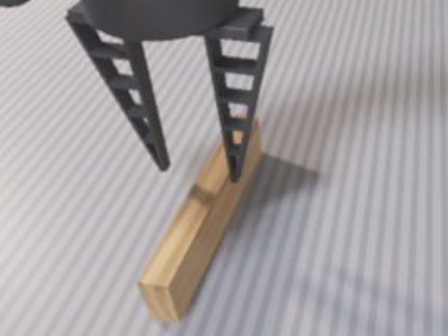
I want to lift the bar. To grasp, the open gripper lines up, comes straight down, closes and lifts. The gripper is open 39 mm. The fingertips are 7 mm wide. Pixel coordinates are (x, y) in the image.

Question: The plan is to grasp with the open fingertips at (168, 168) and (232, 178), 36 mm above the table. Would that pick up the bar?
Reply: No.
